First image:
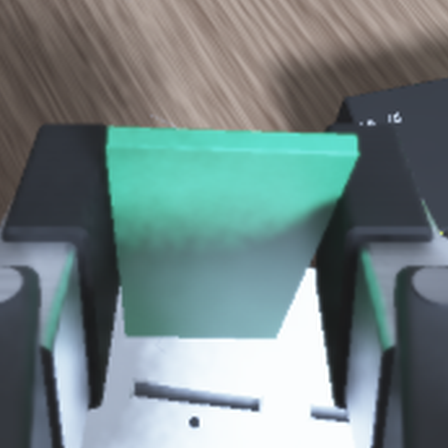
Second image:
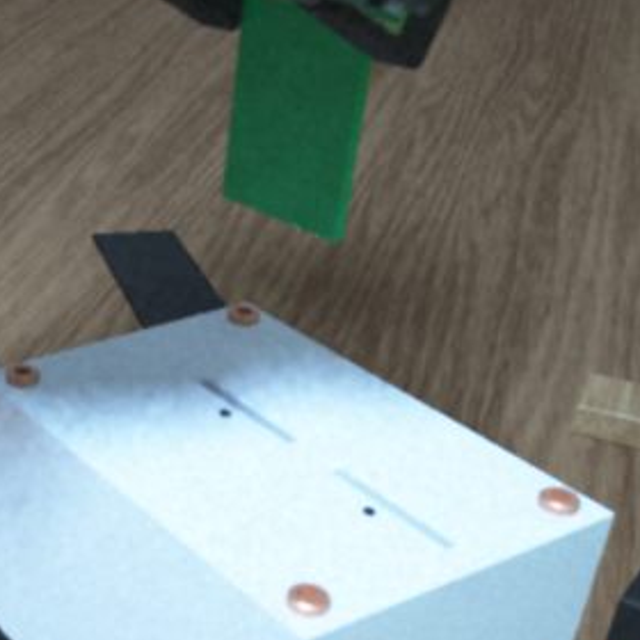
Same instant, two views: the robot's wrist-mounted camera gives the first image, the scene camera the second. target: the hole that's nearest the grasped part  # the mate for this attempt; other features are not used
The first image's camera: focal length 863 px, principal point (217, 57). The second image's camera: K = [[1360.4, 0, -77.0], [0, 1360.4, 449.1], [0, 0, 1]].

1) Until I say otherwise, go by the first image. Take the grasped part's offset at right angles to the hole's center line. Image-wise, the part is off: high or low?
High
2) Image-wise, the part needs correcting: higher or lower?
Lower
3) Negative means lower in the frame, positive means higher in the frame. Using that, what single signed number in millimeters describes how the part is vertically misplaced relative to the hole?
+2.3 mm
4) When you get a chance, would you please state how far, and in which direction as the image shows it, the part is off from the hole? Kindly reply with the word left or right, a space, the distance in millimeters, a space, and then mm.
left 0.9 mm
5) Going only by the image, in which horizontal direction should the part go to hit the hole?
Rightward
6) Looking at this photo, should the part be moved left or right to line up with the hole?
It should be moved right.
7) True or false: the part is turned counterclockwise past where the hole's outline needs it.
True
